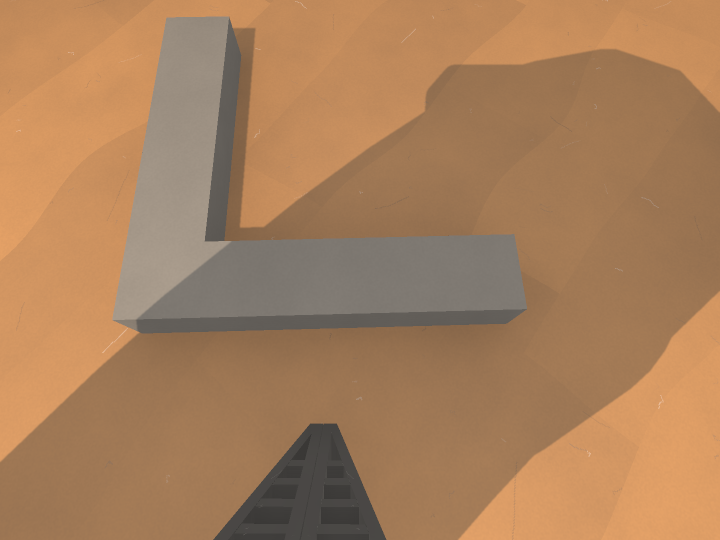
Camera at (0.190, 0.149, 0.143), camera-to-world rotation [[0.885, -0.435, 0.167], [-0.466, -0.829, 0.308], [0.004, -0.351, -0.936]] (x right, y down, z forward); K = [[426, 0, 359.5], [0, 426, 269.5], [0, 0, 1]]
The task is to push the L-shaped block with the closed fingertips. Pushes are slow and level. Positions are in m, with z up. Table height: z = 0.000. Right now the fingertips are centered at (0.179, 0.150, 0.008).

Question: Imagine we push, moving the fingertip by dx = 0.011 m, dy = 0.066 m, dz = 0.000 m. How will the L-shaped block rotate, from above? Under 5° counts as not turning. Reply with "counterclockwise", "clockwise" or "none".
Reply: none
